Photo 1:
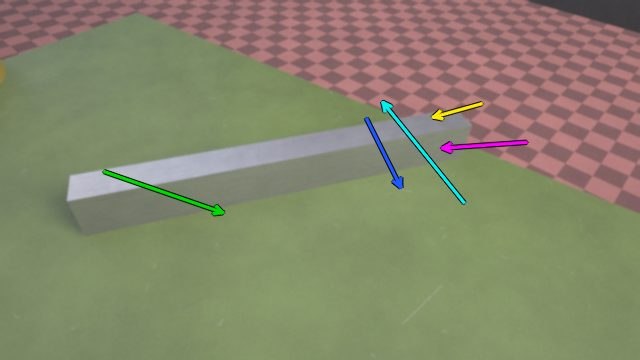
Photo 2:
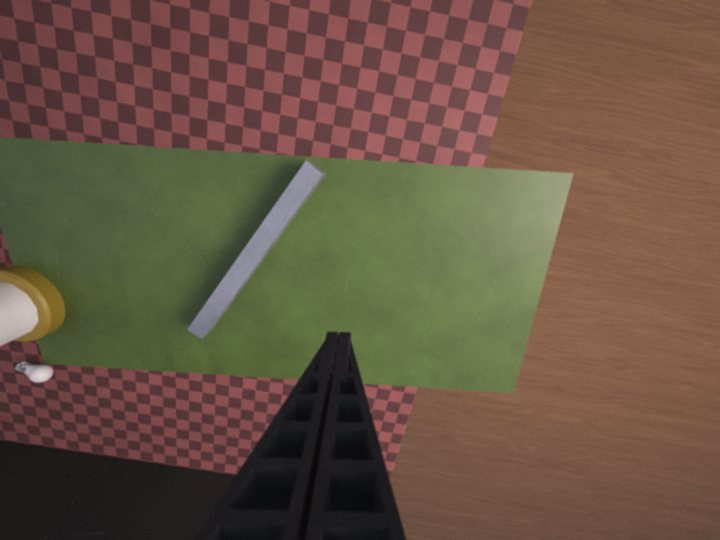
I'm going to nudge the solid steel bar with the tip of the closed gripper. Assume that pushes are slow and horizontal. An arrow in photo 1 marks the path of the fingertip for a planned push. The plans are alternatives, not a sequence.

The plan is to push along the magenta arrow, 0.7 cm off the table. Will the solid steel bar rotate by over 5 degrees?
No

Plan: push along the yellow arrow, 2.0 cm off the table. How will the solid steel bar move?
It slides along with almost no turn.

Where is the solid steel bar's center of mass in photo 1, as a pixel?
(290, 165)

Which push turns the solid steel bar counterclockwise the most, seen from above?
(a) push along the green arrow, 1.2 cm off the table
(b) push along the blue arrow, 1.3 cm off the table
(a)
